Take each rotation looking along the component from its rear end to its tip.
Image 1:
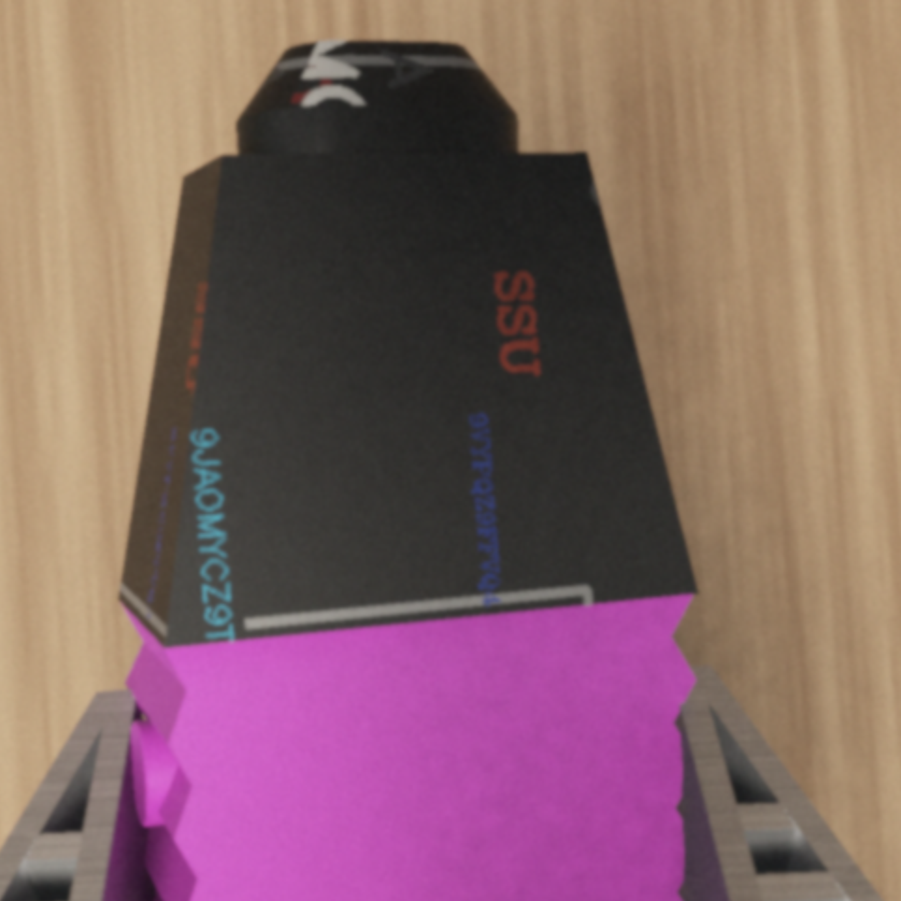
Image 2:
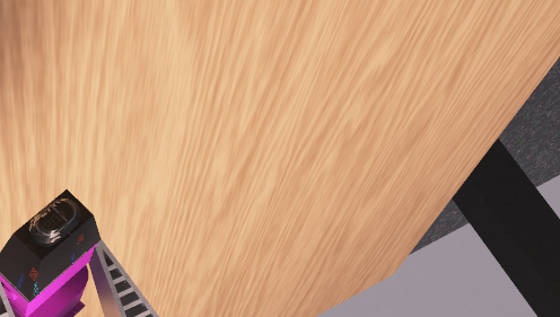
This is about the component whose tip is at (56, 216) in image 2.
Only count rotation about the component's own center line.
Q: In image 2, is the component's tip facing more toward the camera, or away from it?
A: Toward
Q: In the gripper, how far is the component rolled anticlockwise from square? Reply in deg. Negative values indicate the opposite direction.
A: -18
